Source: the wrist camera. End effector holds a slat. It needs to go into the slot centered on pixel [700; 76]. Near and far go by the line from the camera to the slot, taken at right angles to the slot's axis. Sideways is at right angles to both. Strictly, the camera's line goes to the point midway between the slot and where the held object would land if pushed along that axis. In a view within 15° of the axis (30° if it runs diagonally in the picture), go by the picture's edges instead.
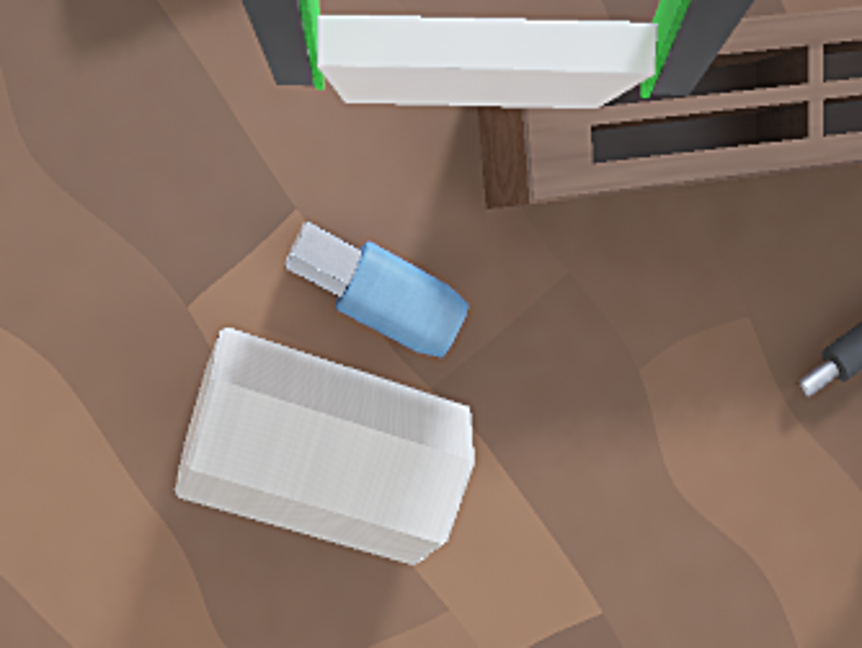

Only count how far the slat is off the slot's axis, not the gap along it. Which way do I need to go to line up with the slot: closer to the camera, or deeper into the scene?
Deeper into the scene.

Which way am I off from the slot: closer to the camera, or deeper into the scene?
Closer to the camera.

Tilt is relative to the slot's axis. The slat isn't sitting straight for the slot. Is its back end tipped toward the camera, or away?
Toward

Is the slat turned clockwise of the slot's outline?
Yes.
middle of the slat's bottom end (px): x=471, y=87
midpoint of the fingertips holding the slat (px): x=482, y=69
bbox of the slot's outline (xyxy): [587, 45, 808, 108]
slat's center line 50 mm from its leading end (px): x=483, y=55
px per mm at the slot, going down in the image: 5.0
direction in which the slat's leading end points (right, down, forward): [0.01, -0.33, 0.94]
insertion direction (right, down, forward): [-0.19, -0.30, 0.93]
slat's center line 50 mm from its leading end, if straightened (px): x=545, y=47
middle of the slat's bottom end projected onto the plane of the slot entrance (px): x=455, y=96
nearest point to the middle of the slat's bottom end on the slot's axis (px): x=730, y=66
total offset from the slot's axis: 54 mm
